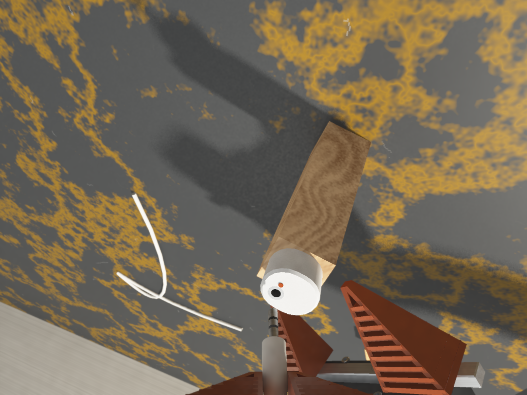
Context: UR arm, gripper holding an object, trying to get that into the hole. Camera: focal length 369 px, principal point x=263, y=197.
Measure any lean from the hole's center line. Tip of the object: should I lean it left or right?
Right.
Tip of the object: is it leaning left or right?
Left.
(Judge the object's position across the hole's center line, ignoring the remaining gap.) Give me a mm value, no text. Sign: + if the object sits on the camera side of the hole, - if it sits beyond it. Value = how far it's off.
-2.4
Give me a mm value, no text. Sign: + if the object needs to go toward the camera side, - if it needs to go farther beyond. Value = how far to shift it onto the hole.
2.4
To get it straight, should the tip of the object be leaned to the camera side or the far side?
Lean it 9.0° to the far side.
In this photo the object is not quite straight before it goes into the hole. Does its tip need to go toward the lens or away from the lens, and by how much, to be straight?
Away from the lens, 9.0°
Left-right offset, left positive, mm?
-0.7 mm
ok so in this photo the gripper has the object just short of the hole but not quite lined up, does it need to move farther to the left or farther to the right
farther to the left
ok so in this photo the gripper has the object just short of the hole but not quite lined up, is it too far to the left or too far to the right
too far to the right
